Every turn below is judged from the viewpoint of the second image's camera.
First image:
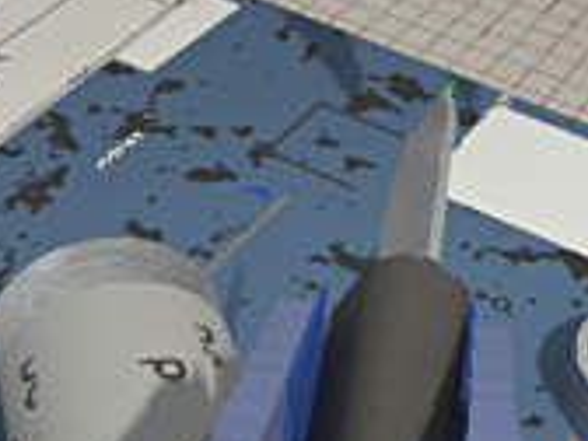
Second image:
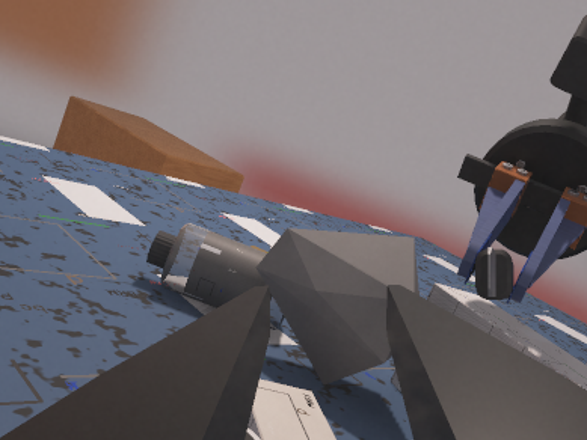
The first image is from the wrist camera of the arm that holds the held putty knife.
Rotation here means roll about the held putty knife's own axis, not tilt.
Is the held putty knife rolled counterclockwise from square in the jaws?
Yes
